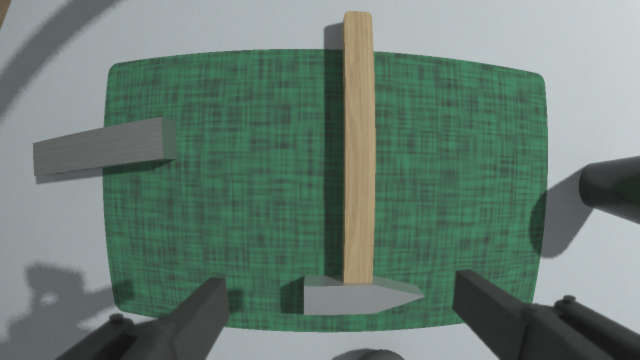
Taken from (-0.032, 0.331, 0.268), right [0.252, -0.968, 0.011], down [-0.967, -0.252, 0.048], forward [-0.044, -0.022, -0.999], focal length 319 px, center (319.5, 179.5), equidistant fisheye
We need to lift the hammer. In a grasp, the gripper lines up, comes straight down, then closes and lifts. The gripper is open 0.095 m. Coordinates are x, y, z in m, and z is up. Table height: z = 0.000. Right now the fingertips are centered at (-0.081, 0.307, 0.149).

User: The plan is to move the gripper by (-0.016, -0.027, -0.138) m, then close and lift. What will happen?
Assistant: It's held firmly, and lifts cleanly.
